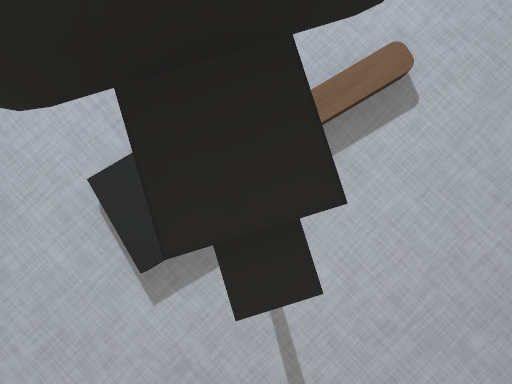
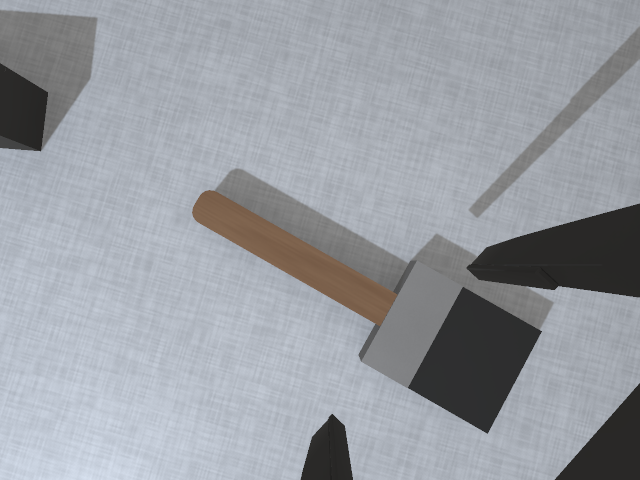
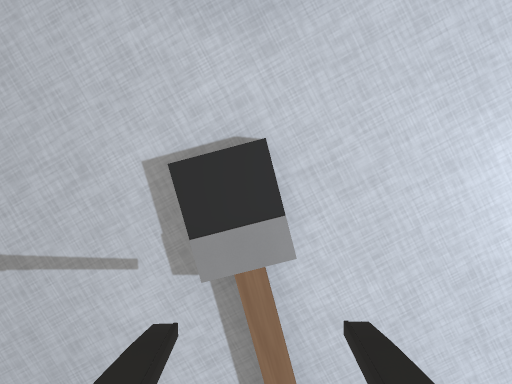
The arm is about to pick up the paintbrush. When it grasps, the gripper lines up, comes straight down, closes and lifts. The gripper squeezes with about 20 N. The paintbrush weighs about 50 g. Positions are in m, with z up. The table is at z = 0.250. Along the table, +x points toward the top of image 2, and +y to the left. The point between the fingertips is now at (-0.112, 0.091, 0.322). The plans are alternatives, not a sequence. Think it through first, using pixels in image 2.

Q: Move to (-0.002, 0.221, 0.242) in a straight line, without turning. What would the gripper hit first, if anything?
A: Path of the gripper's tip: (406, 345) to (140, 114)
Height above the table: 0.072 m to -0.008 m
After 0.170 m, a finger hits the table at (109, 168).
Answer: The table

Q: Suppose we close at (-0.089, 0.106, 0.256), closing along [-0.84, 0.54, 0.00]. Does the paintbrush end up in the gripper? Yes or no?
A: Open fingertips: (313, 323) and (380, 216)
Their height above the table: 0.006 m
Way in: clear.
The fingers overlap it by 0.006 m from their tips.
Width at the pads: 0.017 m
Once gripped, the pads press on it head-on.
Weight: about 50 g
Center of mass: (390, 311), 0.030 m horizontally from the middle of where it's gripped
The pads can hold that.
Answer: Yes

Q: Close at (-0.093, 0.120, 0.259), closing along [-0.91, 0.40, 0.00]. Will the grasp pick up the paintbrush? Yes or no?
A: Open fingertips: (293, 337) and (345, 219)
Their height above the table: 0.009 m
Way in: clear.
The fingers overlap it by 0.003 m from their tips.
Width at the pads: 0.017 m
Once gripped, the pads press on it head-on.
Weight: about 50 g
Center of mass: (390, 311), 0.040 m horizontally from the middle of where it's gripped
The pads can hold that.
Answer: Yes

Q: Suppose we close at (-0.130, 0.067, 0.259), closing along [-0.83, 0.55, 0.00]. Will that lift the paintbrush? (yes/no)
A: Open fingertips: (389, 408) and (459, 298)
Their height above the table: 0.009 m
Way in: a finger hits the paintbrush at (468, 300).
Answer: no

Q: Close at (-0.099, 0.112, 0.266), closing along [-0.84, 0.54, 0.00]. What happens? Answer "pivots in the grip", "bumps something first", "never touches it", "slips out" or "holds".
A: Open fingertips: (300, 349) and (371, 235)
Their height above the table: 0.016 m
Way in: clear.
Between the pads: nothing. They close 0.004 m short of it.
Answer: never touches it
